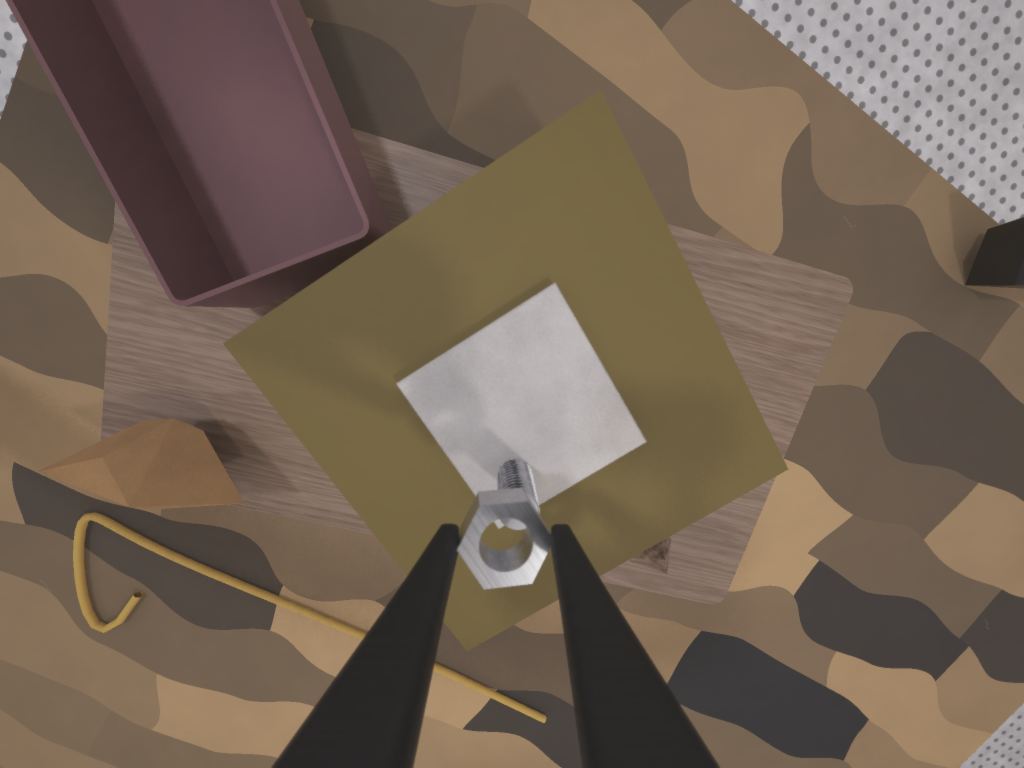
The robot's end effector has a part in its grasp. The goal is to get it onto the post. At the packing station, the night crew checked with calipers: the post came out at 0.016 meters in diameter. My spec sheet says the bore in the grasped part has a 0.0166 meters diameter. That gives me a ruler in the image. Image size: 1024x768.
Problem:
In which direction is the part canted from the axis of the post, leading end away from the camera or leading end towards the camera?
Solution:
away

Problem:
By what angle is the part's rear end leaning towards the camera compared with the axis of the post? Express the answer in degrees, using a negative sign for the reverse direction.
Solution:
9

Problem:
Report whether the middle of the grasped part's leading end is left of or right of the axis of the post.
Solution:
left

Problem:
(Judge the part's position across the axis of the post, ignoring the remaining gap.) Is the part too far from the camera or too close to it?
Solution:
Too close to the camera, by 1.7 mm.

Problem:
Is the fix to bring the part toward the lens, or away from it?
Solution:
Away from the lens, 1.7 mm.

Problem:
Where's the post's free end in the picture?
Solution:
[518, 512]

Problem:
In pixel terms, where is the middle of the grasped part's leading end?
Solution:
[501, 526]

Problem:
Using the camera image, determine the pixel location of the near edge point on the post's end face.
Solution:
[517, 494]

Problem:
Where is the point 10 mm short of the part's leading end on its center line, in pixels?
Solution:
[505, 539]

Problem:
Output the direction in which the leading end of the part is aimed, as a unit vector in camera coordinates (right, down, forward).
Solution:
[-0.12, -0.02, 0.99]

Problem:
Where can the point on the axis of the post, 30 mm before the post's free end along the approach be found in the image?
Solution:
[524, 568]

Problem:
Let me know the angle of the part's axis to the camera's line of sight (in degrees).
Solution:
24°

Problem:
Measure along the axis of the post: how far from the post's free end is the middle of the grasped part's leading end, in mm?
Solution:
10.8 mm

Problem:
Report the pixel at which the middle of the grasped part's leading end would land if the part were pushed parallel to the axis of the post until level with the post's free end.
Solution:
[501, 509]

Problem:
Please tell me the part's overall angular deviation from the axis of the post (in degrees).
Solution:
11°
